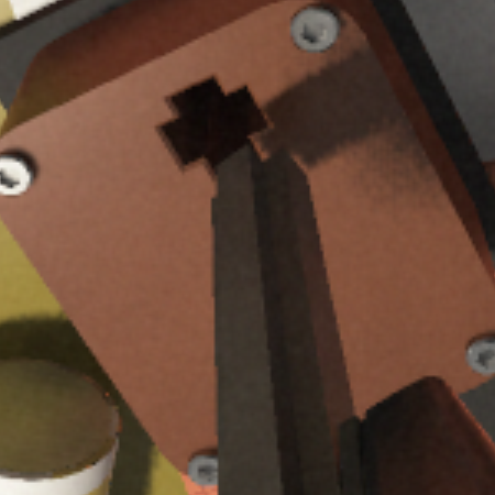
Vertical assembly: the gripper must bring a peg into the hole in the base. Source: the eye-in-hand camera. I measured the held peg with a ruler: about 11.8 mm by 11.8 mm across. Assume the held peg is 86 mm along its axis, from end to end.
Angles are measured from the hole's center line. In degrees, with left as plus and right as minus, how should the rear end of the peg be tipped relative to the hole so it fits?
+3°

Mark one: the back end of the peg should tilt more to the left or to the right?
left

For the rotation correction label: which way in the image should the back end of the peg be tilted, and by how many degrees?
Left, 3°

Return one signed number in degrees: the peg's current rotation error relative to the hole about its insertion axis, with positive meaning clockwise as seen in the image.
-10

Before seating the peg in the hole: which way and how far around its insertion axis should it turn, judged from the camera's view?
clockwise 10°

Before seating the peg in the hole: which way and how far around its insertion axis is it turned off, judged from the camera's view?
counterclockwise 10°

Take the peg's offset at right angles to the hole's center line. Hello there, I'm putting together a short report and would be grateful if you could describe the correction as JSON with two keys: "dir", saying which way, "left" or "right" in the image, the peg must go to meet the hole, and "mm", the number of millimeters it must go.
{"dir": "left", "mm": 6}

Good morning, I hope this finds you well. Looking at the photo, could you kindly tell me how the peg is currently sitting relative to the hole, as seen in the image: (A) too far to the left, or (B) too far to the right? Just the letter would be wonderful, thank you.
B

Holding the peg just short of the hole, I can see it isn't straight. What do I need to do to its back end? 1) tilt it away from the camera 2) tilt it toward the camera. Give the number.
1

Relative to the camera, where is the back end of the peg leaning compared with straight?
Toward the camera

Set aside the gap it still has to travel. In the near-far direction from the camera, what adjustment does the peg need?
Move it nearer the camera.
